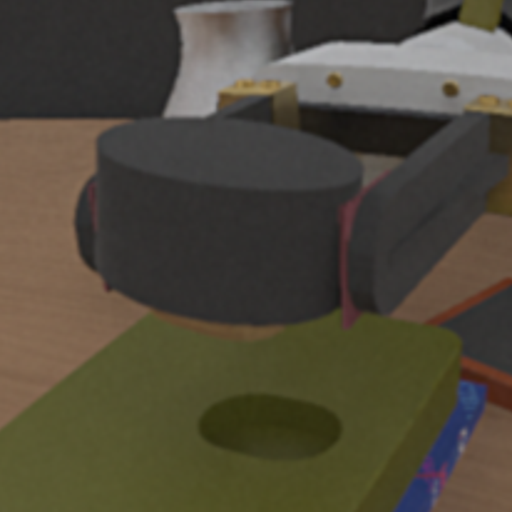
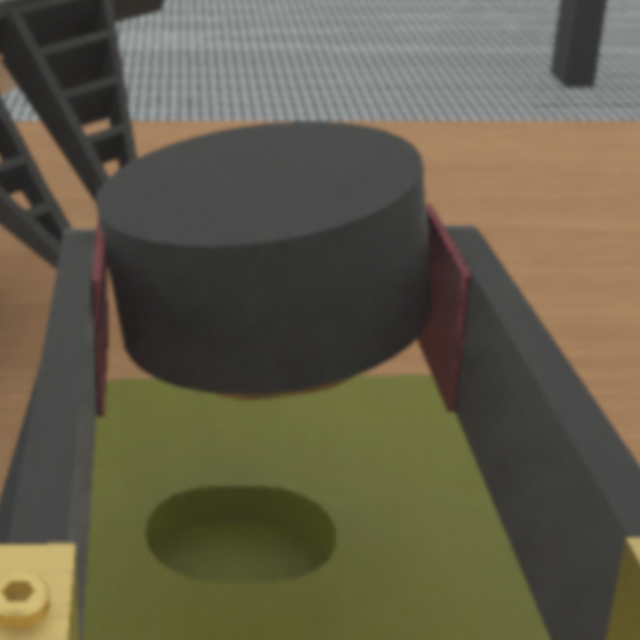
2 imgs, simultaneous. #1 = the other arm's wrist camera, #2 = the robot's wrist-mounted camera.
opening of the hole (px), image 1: (269, 425)
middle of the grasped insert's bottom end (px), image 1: (217, 309)
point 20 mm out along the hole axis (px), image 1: (264, 344)
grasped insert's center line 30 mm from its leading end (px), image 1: (227, 167)
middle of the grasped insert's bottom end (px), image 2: (280, 358)
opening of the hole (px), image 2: (240, 531)
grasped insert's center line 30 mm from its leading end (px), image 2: (259, 198)
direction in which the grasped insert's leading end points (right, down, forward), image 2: [0.15, 0.89, 0.43]
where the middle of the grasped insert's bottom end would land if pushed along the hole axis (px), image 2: (274, 504)
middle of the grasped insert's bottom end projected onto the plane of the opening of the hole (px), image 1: (228, 435)

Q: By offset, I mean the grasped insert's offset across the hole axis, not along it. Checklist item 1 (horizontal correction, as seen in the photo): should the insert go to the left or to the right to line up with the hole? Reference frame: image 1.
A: Right

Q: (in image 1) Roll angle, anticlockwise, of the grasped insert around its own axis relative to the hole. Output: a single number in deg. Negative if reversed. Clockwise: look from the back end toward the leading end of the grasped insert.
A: 0

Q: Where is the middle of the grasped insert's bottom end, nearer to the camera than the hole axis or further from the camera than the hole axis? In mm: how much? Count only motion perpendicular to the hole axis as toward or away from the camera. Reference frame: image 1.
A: nearer, 3.0 mm

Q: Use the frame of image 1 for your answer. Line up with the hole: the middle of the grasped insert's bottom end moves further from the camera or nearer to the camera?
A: further

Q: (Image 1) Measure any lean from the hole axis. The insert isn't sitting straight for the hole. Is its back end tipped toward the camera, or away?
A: Toward

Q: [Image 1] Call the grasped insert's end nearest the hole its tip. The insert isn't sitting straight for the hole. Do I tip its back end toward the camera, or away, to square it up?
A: Away
